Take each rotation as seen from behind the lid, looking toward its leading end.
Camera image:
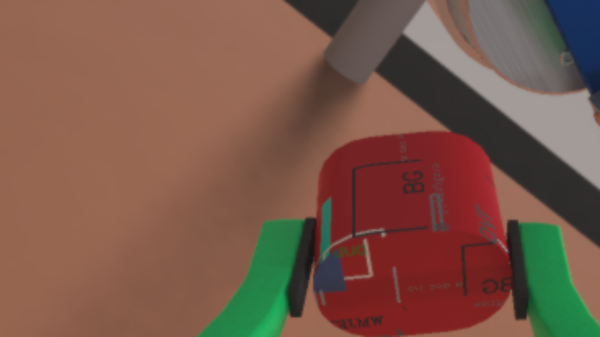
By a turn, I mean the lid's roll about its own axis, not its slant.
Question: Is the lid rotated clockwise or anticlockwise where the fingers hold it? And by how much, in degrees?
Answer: anticlockwise, 5°
